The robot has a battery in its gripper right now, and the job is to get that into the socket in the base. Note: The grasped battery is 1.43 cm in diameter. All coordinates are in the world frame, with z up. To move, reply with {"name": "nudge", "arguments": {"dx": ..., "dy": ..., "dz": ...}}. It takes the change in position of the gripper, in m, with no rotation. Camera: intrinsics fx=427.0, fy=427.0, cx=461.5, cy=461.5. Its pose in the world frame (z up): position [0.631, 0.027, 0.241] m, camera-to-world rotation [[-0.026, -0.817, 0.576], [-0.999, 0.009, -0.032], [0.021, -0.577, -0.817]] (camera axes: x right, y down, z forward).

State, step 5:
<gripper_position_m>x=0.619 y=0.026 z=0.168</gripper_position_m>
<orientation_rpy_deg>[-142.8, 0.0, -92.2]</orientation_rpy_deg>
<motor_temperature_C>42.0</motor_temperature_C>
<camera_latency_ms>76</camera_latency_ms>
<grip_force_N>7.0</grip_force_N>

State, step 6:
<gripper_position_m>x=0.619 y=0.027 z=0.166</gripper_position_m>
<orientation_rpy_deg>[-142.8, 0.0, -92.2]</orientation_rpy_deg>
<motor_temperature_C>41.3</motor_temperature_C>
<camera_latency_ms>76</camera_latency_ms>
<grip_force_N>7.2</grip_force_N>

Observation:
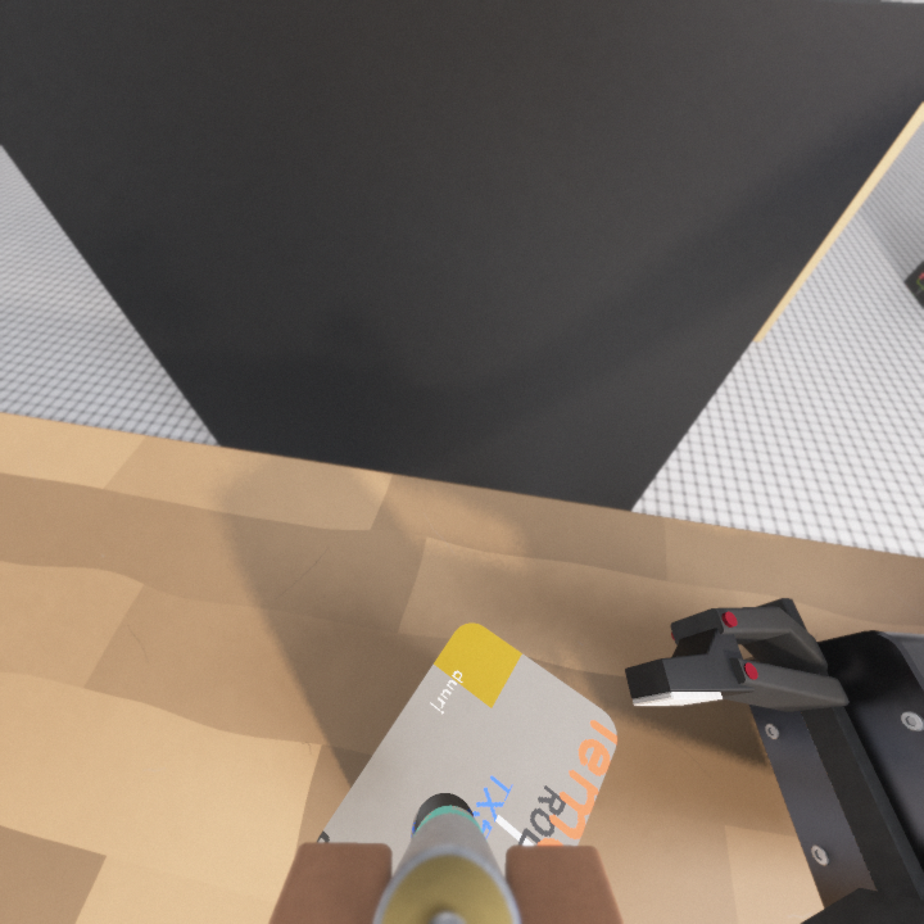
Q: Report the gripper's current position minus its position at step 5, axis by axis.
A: x=0.000 y=0.001 z=-0.002
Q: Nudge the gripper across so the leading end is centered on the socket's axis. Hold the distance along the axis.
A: {"name": "nudge", "arguments": {"dx": 0.000, "dy": 0.001, "dz": 0.000}}
